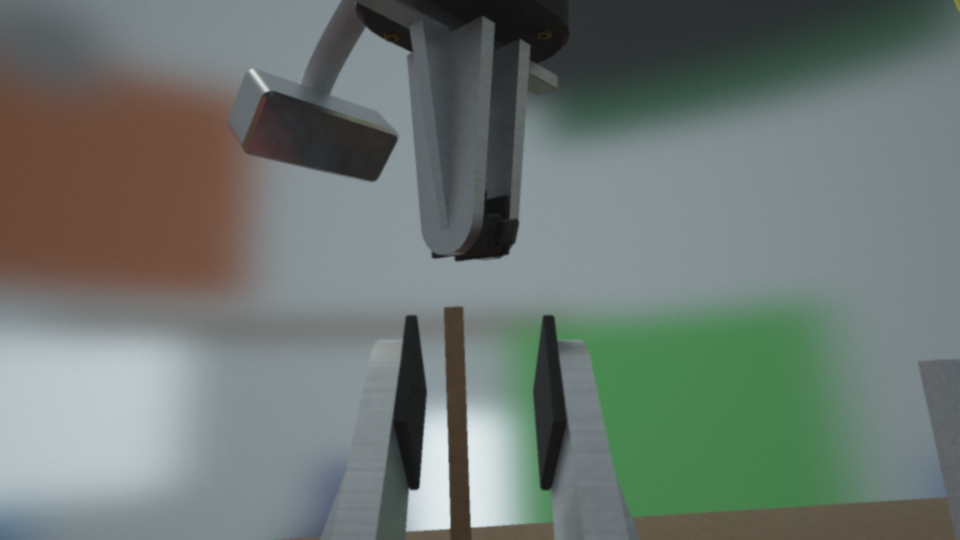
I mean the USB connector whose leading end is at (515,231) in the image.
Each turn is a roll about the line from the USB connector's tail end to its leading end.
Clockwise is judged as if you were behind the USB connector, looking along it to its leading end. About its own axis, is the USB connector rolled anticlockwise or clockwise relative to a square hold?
Anticlockwise
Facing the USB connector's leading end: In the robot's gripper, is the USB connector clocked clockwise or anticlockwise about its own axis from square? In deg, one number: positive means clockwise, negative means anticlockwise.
17
